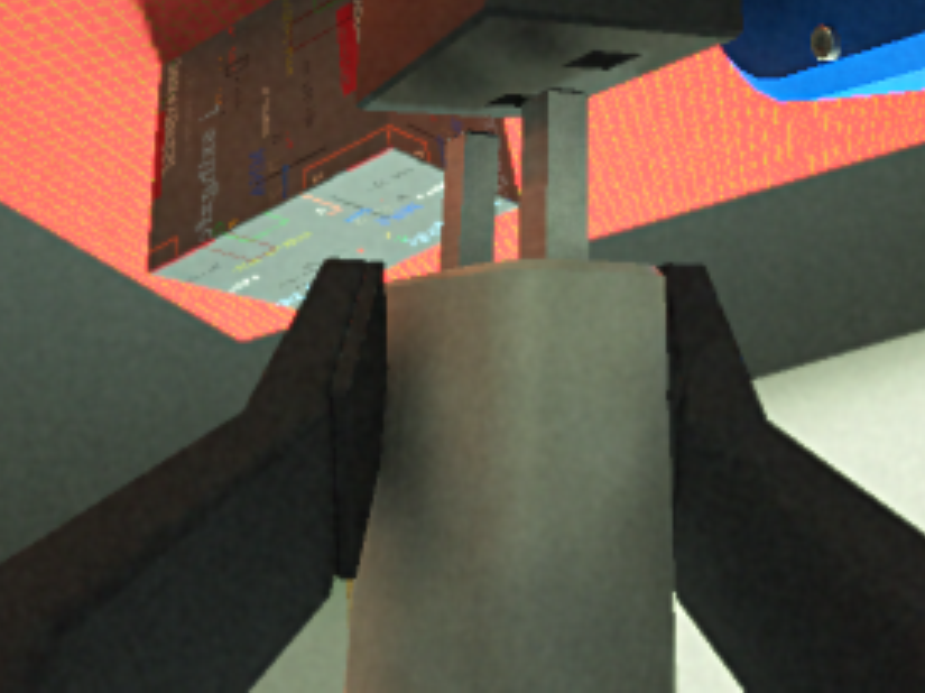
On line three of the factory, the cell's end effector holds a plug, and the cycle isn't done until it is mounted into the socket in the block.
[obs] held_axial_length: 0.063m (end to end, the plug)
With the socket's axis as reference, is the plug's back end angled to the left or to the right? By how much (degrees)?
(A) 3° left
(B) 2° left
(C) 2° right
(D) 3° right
B

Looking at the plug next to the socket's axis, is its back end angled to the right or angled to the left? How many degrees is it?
left, 2°

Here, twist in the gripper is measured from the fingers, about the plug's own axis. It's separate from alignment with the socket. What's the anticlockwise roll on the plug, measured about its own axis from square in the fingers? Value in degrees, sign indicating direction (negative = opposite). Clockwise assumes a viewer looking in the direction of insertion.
-24

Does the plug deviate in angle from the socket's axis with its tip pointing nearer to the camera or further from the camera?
further

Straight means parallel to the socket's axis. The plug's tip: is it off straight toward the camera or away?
Away, by 3°.

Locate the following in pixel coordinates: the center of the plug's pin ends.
(509, 116)

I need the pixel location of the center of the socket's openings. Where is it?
(554, 82)

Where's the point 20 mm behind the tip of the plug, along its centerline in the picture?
(502, 327)

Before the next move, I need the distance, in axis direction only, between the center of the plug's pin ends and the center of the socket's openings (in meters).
0.0026 m

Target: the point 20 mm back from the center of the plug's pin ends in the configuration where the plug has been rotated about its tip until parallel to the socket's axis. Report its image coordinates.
(508, 326)

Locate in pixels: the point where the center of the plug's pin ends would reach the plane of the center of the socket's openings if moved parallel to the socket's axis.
(510, 91)
